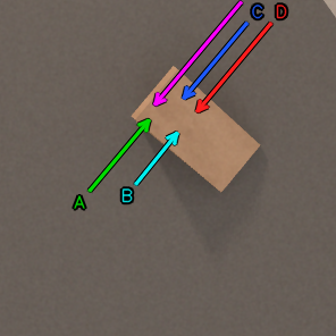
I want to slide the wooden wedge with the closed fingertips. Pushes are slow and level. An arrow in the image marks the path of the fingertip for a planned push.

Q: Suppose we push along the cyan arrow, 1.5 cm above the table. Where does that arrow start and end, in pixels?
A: From (136, 183) to (176, 133)

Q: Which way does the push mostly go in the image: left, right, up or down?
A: up

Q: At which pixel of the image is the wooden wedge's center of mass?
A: (187, 123)

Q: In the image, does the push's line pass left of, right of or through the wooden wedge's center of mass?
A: Through it

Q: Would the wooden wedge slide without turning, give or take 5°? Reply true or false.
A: true
